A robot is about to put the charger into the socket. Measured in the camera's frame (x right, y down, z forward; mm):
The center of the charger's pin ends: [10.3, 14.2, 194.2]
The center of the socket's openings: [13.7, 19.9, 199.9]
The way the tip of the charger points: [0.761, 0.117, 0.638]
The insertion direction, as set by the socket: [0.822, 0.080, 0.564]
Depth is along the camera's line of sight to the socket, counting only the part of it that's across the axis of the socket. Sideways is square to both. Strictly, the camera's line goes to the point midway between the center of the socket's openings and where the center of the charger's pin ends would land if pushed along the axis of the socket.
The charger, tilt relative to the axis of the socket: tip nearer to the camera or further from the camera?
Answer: Further

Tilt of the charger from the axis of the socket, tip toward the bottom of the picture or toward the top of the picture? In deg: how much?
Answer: Down, 2°

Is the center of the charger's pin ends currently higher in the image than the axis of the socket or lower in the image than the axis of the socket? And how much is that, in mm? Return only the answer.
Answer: Higher, 5.1 mm

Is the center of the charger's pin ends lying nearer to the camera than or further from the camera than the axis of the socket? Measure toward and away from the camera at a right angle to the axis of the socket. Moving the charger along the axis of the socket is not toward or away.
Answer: Nearer
